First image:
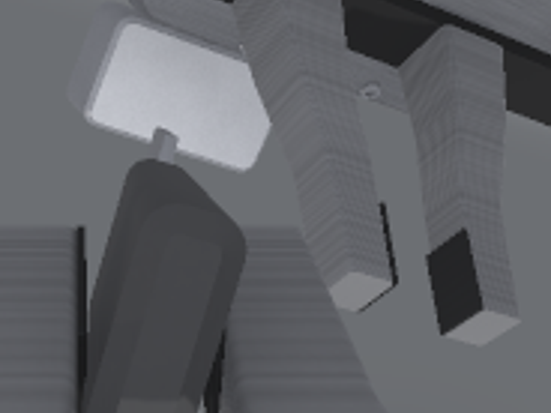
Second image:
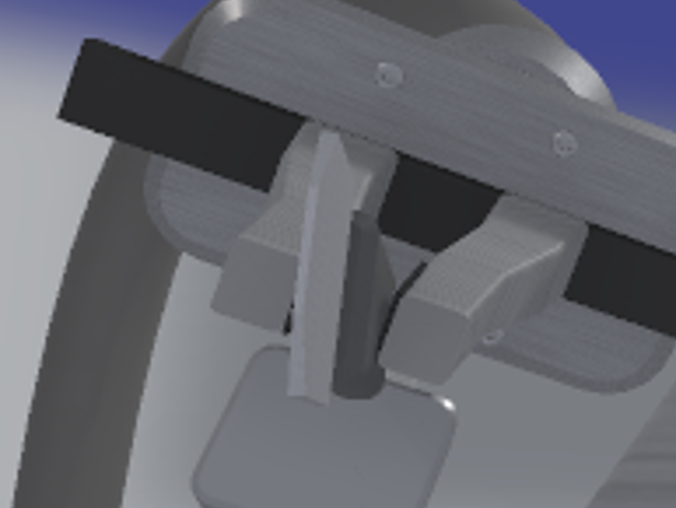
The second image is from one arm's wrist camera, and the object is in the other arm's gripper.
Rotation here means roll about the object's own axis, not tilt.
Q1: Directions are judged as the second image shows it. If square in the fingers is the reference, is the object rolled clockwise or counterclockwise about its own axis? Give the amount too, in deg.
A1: Counterclockwise, 16°
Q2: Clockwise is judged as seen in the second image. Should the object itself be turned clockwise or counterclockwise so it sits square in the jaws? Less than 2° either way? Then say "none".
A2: Clockwise
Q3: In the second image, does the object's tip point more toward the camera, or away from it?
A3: Toward
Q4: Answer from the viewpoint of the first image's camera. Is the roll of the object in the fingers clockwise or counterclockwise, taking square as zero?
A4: Clockwise
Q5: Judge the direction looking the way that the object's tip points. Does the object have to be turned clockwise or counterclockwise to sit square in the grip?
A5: Counterclockwise
